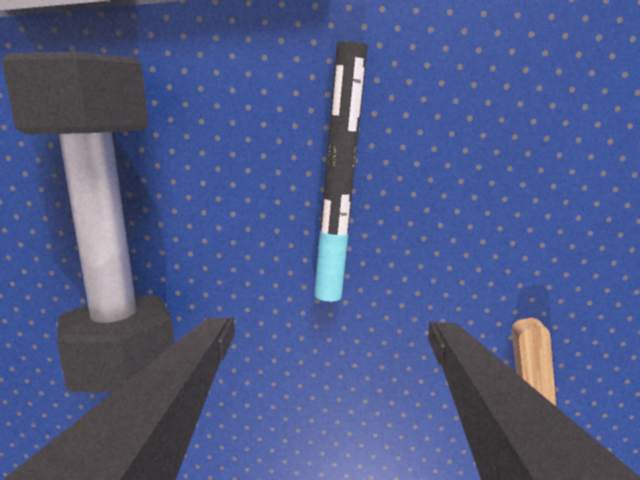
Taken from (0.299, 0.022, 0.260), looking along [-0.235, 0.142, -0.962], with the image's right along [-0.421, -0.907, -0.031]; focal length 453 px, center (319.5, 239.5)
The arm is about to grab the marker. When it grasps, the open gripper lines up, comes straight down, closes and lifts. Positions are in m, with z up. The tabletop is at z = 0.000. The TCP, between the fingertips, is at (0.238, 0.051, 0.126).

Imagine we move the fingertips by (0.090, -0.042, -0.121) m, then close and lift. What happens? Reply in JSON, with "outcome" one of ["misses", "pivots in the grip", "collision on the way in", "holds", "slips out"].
{"outcome": "holds"}

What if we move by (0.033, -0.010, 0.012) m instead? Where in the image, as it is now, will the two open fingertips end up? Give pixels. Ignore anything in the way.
(203, 232) and (428, 235)

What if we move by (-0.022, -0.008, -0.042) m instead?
(295, 316) and (445, 319)

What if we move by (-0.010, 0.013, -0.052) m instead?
(245, 302) and (386, 304)

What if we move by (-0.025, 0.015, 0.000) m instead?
(230, 400) and (414, 405)

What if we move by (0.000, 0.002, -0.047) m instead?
(254, 277) and (402, 279)

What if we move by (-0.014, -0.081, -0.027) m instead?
(462, 242) and (636, 244)

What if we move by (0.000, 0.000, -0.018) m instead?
(245, 303) and (418, 306)

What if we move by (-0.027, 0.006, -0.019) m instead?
(263, 366) and (429, 370)
